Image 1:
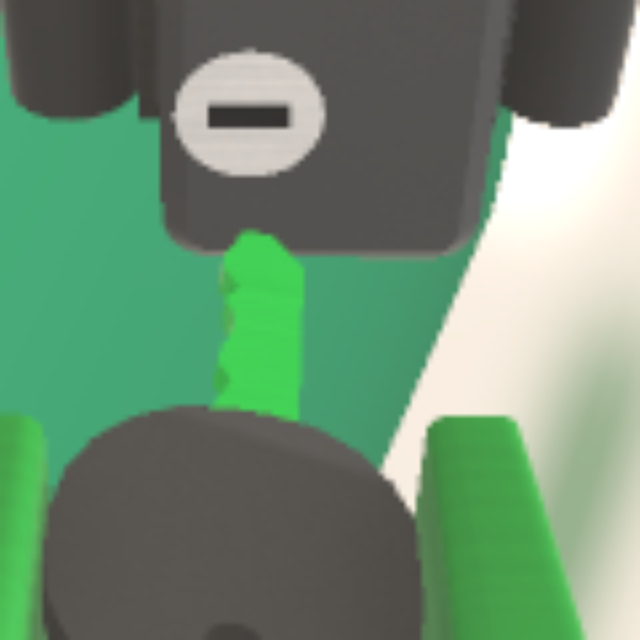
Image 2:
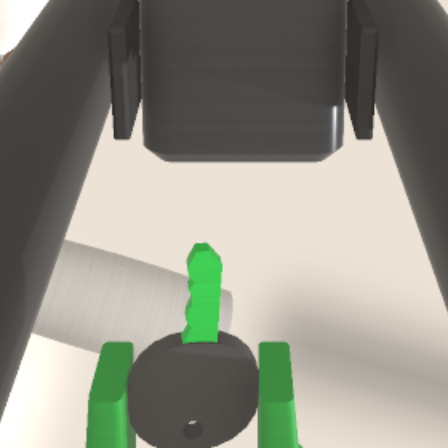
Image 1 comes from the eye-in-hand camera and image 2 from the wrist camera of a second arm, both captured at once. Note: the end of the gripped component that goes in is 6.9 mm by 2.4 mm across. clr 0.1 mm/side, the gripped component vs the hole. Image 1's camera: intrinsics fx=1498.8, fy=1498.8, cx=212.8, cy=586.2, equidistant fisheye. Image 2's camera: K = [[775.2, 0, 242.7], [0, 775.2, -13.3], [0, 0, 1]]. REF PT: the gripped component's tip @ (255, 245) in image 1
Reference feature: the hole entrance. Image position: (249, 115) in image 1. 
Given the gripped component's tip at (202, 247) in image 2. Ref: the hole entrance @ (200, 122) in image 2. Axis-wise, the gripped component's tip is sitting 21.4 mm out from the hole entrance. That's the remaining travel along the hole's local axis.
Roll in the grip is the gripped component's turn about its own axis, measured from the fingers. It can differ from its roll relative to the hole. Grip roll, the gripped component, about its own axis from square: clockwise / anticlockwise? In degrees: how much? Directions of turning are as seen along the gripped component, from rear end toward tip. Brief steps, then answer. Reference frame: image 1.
Across its tip, its midline runs from (242, 242) to (269, 247)
Square in the fingers, that would run from (241, 244) to (269, 245)
So it's rolled about 9° clockwise
Answer: 9° clockwise
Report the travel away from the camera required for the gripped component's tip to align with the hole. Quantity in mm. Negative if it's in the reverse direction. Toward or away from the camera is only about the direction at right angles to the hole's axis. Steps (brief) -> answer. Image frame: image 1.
Image 1: tip at (255, 245), hole at (249, 115)
Image 2: tip at (202, 247), hole at (200, 122)
Let g be the gap along the axis, d the offset away from image 1's camera, and s the offset to the right in image 1
s ≈ 0.1 mm
In image 1 it looks 9.7 mm out along the axis: 0.53 g + 0.85 d = 9.7
In image 2 it looks 20.6 mm out along the axis: 0.92 g - 0.38 d + 0.04 s = 20.6
Solving: g = 21.6 mm, d = -2.0 mm
Answer: 2.0
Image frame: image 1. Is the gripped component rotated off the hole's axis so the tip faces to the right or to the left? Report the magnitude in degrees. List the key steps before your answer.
Tip at (255, 245)
30 mm back along its center line: (234, 570)
If it were straight, that would be at (265, 548)
The difference has a component of 32.5 px to the left
At about 16.46 px/mm, that's 32.5 / 16.46 = 2.0 mm
Its rear end leans asin(2.0 / 30) = 4° that way, so its tip points to the right
Answer: 4° right
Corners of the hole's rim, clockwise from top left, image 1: (207, 102), (291, 102), (290, 128), (207, 128)
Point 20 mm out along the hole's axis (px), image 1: (254, 255)
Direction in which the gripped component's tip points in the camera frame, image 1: [0.06, -0.81, 0.58]
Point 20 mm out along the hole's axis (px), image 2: (202, 232)
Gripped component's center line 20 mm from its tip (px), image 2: (196, 345)
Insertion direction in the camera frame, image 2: [0.00, -0.98, -0.22]
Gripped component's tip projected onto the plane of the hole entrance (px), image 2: (200, 127)
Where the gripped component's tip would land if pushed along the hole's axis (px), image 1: (250, 95)
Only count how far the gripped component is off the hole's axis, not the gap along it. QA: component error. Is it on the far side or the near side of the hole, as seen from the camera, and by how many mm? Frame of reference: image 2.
Near side, 2.1 mm
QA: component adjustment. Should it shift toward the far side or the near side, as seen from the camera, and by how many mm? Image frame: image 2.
Far side, 2.1 mm
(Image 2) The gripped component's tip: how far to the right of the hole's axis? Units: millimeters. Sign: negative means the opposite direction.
-0.1
